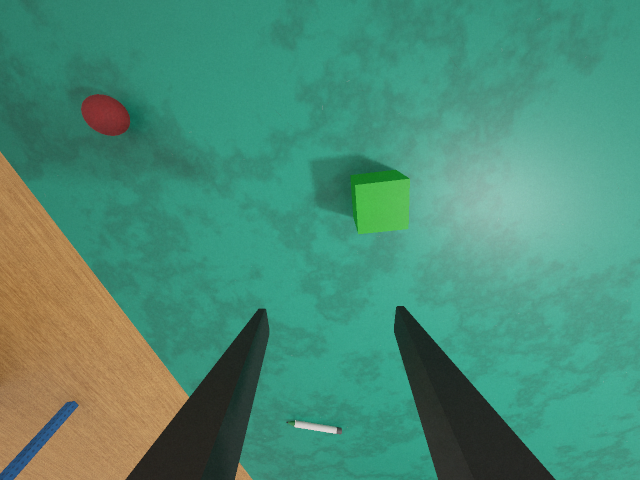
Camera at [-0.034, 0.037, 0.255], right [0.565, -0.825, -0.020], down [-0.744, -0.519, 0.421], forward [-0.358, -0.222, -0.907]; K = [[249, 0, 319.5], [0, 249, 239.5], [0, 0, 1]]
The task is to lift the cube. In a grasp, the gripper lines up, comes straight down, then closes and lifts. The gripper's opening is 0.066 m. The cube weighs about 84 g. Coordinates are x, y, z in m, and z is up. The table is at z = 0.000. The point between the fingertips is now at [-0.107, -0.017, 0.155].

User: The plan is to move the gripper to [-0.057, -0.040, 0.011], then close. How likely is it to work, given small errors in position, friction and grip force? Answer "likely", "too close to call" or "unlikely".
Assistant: likely

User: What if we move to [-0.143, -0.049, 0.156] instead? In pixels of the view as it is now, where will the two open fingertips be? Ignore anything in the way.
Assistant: [284, 382] and [395, 381]

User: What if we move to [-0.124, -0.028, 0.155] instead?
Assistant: [270, 347] and [389, 346]
